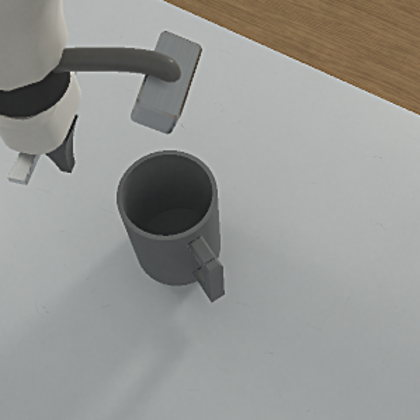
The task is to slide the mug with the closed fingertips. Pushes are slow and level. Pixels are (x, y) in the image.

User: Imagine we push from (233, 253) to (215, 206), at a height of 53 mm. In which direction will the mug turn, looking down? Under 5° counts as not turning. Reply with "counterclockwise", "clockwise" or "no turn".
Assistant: counterclockwise
